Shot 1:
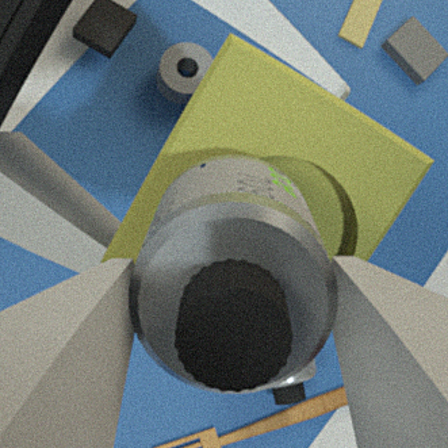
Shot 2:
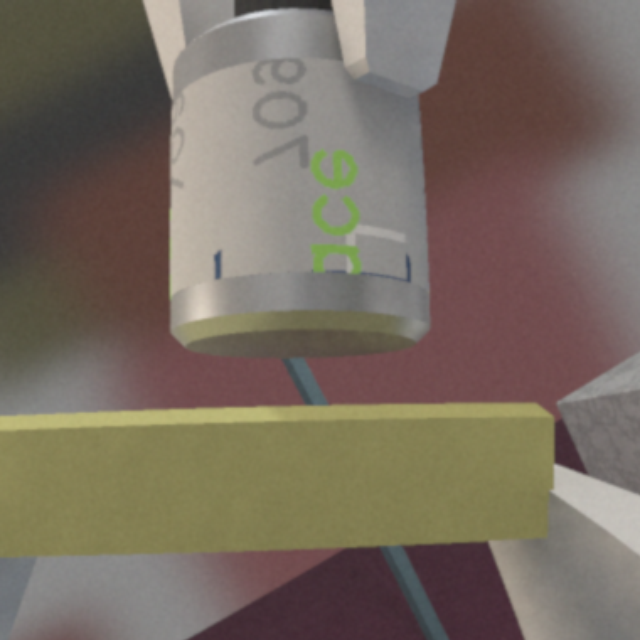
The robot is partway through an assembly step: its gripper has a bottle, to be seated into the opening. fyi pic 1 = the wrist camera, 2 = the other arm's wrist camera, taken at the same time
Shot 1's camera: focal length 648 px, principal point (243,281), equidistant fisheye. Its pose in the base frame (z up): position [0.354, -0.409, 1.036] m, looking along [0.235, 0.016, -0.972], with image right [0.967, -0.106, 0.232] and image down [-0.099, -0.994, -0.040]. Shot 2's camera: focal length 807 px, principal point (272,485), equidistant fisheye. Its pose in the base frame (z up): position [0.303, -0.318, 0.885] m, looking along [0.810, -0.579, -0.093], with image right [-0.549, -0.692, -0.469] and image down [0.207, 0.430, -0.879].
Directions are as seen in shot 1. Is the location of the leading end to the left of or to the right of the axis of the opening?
left
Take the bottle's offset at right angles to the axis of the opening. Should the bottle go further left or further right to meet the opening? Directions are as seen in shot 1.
right
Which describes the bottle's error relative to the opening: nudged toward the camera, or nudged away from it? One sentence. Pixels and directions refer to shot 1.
It's nudged toward the camera.
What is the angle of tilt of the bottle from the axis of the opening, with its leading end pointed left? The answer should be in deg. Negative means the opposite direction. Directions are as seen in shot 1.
1
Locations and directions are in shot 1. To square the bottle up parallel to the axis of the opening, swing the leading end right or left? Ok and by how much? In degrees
1° right
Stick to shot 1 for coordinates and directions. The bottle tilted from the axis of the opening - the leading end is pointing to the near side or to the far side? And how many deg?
1° to the near side
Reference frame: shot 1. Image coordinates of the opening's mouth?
(277,235)
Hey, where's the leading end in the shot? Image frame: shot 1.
(232,229)
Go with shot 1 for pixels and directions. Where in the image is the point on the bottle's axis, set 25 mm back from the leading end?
(232,268)
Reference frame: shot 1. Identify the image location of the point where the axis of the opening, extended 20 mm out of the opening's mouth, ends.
(282,261)
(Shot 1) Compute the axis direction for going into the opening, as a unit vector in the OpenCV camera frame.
[0.00, -0.35, 0.94]
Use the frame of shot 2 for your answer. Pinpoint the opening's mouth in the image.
(280,411)
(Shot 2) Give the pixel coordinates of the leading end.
(300,345)
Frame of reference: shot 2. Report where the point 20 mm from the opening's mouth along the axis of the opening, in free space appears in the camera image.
(277,283)
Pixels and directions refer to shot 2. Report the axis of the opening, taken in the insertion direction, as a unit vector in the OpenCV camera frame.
[0.03, 1.00, 0.08]
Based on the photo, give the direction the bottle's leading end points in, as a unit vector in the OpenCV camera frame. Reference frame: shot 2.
[0.02, 1.00, 0.05]
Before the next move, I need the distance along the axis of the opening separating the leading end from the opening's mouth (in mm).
9
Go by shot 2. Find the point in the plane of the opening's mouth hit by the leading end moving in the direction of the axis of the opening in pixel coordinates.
(302,409)
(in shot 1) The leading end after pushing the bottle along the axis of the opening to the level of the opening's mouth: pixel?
(233,219)
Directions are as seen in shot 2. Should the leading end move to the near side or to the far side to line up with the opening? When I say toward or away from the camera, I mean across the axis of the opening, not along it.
far side
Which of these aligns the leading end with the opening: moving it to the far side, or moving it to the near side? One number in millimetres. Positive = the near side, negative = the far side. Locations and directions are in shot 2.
-11
